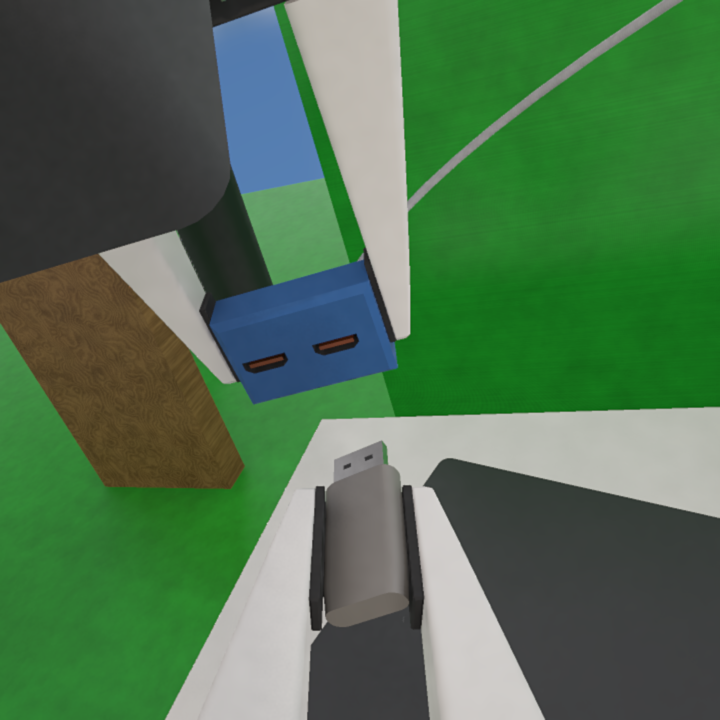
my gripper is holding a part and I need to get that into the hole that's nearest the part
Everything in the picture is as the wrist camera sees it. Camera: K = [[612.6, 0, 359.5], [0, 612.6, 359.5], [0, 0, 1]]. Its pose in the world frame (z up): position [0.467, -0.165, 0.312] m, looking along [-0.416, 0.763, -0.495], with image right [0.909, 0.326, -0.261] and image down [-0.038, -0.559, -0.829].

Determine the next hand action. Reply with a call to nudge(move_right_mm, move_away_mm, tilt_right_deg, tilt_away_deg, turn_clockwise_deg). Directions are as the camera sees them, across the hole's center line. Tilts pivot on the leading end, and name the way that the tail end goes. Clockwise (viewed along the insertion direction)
nudge(-6.5, -1.0, 1, -1, 13)

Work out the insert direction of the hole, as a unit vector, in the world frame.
[-0.33, 0.93, 0.12]

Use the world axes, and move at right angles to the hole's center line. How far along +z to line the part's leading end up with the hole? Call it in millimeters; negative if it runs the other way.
2.6

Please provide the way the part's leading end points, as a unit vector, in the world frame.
[-0.32, 0.94, 0.14]

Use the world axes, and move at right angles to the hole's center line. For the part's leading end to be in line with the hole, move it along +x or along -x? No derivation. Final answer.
-x

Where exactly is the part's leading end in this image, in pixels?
(362, 454)

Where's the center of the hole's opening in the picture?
(336, 345)

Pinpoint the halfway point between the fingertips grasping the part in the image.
(363, 500)

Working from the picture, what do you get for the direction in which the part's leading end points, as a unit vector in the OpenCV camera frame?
[-0.02, -0.62, 0.78]

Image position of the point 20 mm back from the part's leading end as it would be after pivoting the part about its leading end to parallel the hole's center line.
(364, 518)

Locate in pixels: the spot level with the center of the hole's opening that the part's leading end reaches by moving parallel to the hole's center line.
(357, 347)
